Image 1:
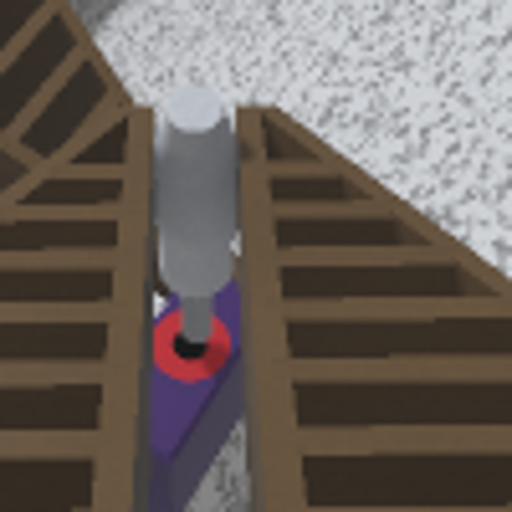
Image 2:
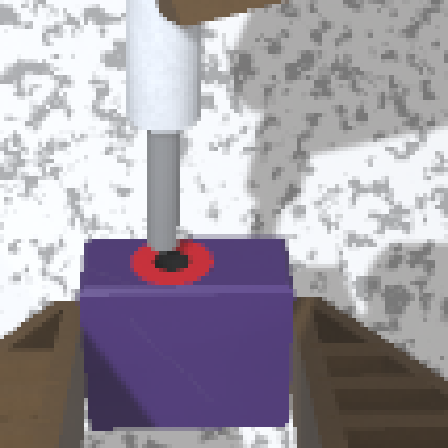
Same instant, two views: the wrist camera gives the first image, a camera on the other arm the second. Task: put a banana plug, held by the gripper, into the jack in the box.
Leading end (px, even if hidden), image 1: [197, 331]
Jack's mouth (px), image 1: [190, 344]
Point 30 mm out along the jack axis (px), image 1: [190, 220]
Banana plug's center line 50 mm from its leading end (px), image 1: [195, 110]
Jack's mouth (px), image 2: [172, 261]
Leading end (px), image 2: [162, 246]
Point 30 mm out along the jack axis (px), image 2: [165, 34]
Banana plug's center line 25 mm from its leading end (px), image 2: [164, 57]
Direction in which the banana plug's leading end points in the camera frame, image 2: [-0.02, 0.82, 0.58]
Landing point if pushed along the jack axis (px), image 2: [163, 260]
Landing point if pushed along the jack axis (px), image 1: [197, 338]
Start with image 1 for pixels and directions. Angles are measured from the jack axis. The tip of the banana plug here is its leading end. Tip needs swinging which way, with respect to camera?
Toward the camera.
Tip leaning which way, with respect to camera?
Away from the camera.
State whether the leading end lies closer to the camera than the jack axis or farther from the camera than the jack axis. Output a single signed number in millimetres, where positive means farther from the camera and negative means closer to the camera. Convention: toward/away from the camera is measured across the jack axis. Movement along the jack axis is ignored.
1
